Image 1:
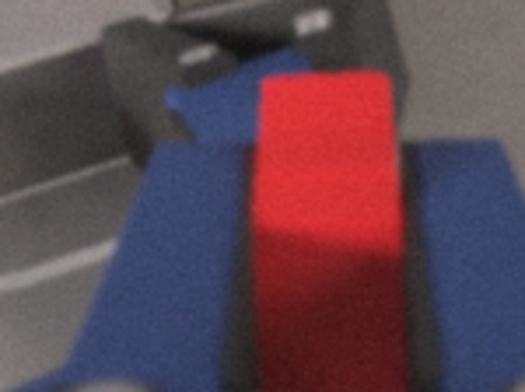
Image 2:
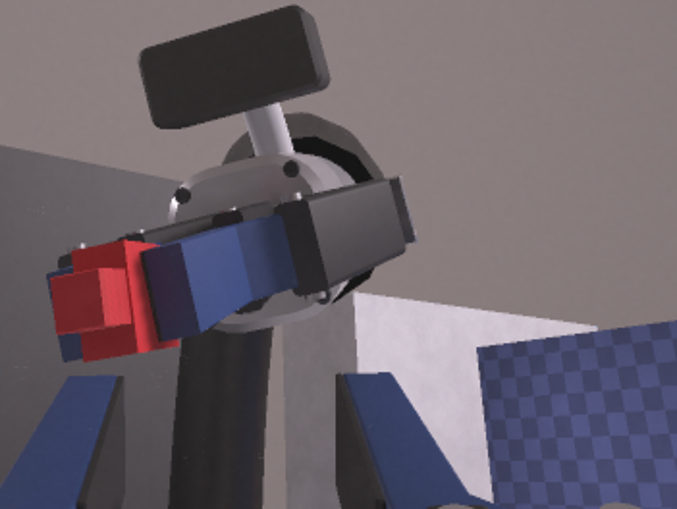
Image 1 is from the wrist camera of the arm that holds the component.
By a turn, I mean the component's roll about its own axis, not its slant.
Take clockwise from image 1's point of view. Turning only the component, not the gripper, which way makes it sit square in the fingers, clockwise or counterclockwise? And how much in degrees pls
Clockwise, 2°
